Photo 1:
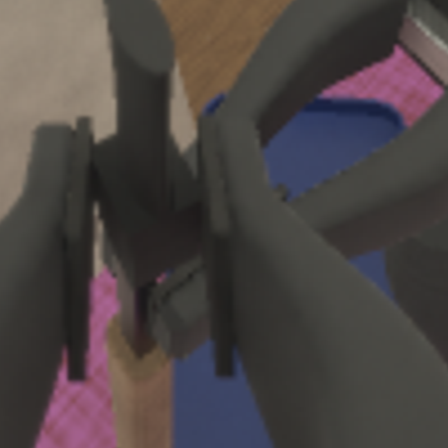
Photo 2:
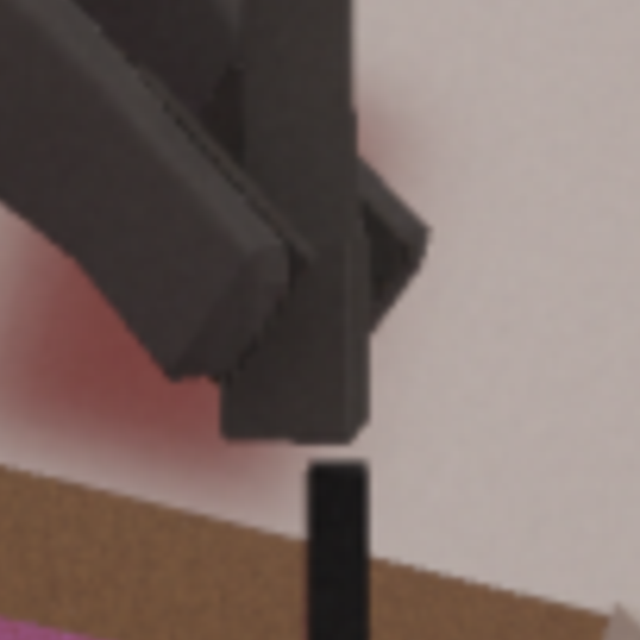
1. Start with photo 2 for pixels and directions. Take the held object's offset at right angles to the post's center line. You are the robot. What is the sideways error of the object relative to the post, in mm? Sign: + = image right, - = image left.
-4 mm
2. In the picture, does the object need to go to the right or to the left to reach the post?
It needs to go to the right.
